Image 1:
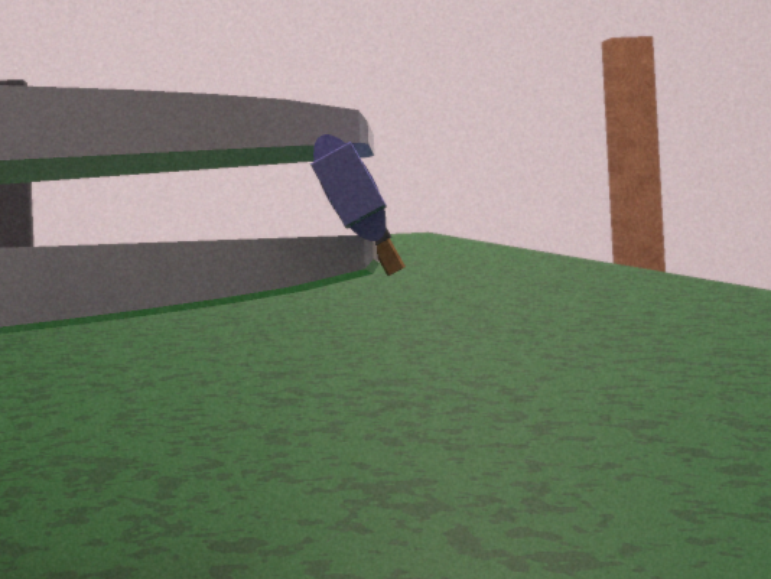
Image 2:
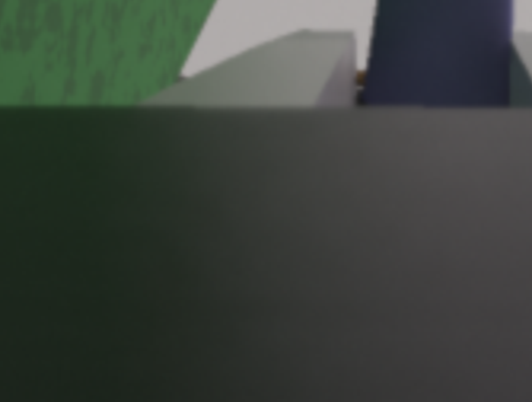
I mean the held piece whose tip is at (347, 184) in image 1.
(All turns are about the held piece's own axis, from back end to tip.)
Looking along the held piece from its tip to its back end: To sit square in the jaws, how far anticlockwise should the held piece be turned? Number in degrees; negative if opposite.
-27
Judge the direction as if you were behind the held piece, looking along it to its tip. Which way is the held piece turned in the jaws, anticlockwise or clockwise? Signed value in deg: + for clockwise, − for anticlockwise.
27
